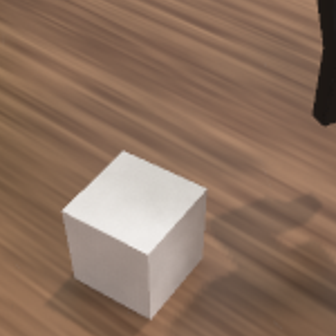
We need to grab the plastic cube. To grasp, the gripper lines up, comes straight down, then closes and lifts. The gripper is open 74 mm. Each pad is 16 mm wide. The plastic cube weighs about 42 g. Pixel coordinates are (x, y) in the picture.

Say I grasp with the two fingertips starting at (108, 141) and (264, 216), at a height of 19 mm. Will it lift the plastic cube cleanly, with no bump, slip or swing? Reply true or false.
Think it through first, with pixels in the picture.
Way in: clear.
Between the pads: nothing. They close 7 mm to the side of it.
Answer: false
